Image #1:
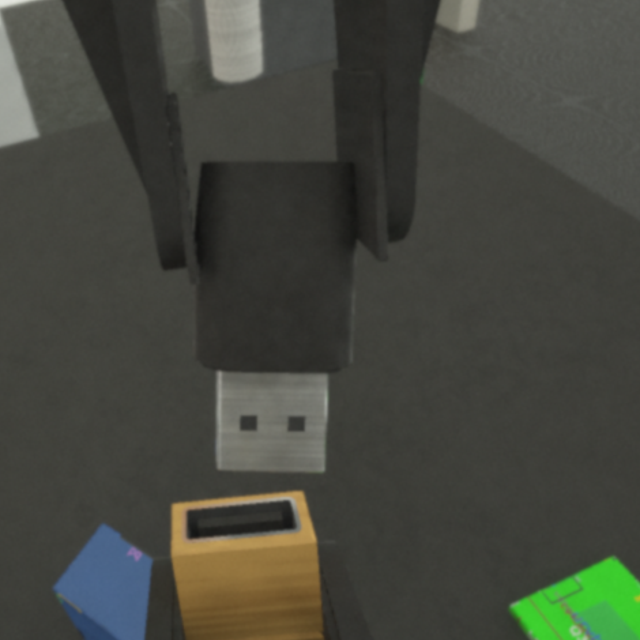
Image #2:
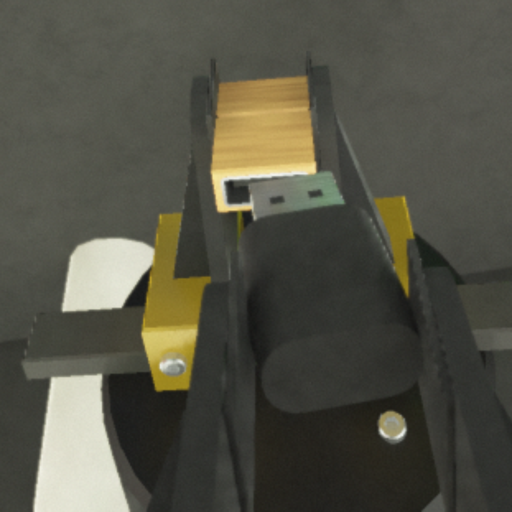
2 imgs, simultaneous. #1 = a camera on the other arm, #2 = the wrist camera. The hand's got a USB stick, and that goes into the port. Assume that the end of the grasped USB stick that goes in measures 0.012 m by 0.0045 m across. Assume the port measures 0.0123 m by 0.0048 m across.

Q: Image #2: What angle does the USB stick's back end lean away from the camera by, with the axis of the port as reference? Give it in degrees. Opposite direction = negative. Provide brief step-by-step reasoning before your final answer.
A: Tip at [291, 190]
30 mm back along its center line: [334, 337]
If it were straight, that would be at [301, 390]
The difference has a component of 44.0 px towards the camera
At about 6.63 px/mm, that's 44.0 / 6.63 = 6.6 mm
Its back end leans asin(6.6 / 30) = 13° that way, so its tip points away from the camera
So: -13

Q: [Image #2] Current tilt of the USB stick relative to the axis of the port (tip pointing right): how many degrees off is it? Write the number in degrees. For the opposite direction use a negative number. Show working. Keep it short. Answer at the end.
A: Tip at [291, 190]
30 mm back along its center line: [334, 337]
If it were straight, that would be at [301, 390]
The difference has a component of 33.9 px right
At about 9.51 px/mm, that's 33.9 / 9.51 = 3.6 mm
Its back end leans asin(3.6 / 30) = 7° that way, so its tip points left
So: -7

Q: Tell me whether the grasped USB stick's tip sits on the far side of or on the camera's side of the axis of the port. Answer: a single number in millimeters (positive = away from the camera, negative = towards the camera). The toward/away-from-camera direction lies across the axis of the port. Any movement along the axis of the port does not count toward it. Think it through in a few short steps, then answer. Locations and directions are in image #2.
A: Image #2: tip at [291, 190], port at [265, 189]
Image #1: tip at [268, 463], port at [239, 519]
Let g be the gap along the axis, d the offset away from image #2's camera, and s the offset to the right in image #2
s ≈ 3.8 mm
In image #2 it looks 0.2 mm out along the axis: 0.67 g + 0.74 d - 0.02 s = 0.2
In image #1 it looks 5.6 mm out along the axis: 0.75 g - 0.67 d - 0.05 s = 5.6
Solving: g = 4.5 mm, d = -3.7 mm
So: -3.7
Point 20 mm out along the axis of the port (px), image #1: [220, 363]
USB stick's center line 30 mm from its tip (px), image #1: [275, 202]
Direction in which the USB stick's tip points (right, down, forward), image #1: [0.00, 0.99, 0.12]
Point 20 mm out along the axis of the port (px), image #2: [266, 301]
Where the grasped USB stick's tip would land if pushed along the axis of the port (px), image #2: [290, 169]
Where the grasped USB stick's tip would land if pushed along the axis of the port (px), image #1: [271, 495]

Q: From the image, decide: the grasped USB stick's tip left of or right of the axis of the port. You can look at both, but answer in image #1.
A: Right
